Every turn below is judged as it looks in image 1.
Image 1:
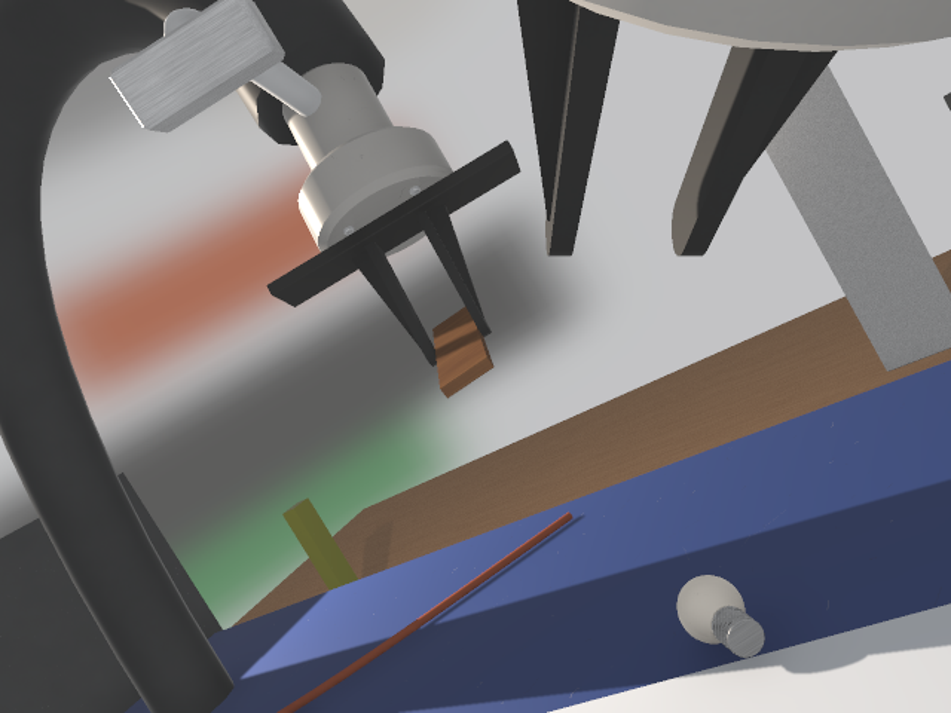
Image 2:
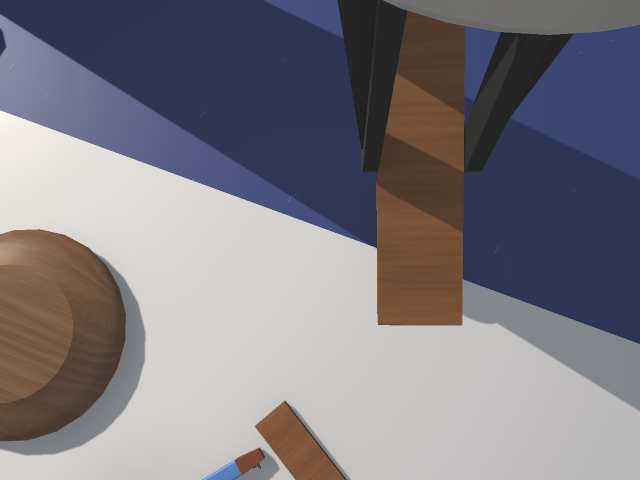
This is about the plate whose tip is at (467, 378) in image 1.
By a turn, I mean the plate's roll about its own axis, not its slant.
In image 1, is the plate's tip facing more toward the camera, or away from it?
toward

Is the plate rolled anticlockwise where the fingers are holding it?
yes

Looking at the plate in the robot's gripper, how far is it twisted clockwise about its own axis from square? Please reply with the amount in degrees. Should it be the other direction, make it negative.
-4.2
